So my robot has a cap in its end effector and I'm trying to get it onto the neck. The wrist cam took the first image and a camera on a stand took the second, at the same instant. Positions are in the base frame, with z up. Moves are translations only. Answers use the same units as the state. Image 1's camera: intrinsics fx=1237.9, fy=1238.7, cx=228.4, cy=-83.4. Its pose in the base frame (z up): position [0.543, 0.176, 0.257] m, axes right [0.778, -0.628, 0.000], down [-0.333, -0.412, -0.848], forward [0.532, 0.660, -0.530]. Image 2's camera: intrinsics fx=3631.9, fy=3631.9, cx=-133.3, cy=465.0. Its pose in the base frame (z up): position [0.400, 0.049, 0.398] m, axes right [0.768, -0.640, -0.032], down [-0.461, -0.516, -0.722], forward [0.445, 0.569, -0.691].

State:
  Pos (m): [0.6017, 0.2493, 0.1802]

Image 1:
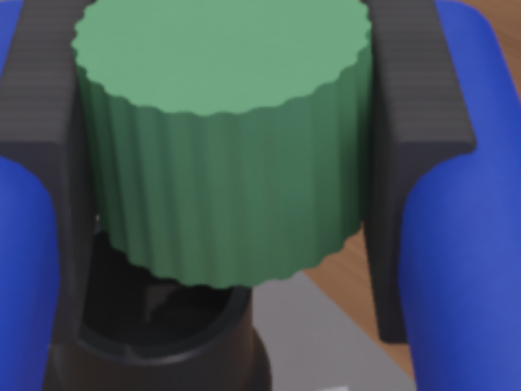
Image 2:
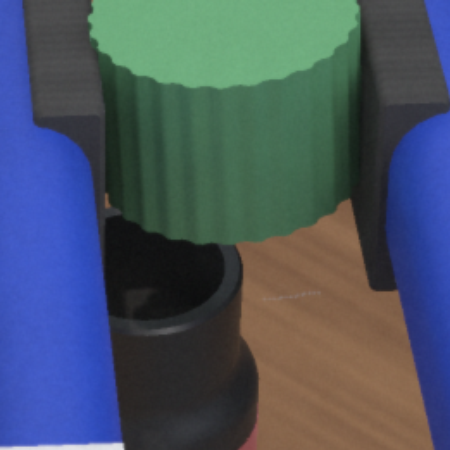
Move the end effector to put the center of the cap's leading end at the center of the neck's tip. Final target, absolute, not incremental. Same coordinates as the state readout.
[0.5961, 0.2552, 0.1674]
